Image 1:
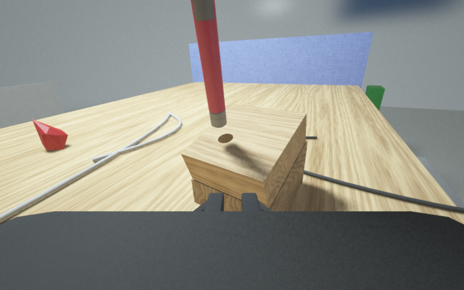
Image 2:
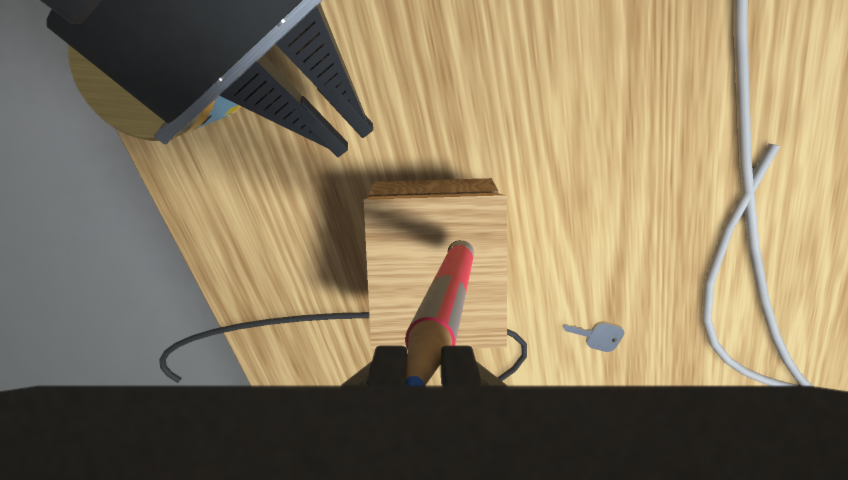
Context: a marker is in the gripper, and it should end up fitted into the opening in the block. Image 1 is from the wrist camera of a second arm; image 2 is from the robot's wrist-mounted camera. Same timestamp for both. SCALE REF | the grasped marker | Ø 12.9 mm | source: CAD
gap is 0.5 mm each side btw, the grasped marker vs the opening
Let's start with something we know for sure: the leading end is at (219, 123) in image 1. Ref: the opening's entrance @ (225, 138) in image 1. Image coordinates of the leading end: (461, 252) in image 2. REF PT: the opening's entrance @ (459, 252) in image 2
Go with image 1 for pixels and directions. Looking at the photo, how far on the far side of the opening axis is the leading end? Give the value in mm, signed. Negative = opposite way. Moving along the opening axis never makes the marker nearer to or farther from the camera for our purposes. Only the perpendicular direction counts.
-2.5

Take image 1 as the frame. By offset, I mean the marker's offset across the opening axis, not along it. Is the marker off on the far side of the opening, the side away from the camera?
No

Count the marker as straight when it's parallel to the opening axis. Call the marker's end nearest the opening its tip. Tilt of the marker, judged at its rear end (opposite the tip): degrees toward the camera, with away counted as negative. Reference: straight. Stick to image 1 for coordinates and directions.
6°

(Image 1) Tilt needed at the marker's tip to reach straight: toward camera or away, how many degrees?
Toward, 6°

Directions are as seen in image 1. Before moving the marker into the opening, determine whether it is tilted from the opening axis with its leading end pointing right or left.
Left

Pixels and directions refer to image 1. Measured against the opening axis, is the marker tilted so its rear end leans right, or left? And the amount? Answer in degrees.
7° right
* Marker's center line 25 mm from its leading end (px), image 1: (215, 96)
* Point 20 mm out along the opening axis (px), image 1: (220, 118)
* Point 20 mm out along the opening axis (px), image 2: (462, 259)
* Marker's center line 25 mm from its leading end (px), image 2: (458, 262)
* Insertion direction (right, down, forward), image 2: [0.00, -0.15, 0.99]
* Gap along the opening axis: 17.2 mm
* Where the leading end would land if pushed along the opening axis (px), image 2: (459, 246)
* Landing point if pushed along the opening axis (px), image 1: (223, 140)

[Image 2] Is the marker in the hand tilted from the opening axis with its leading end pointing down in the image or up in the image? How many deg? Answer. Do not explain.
1° up
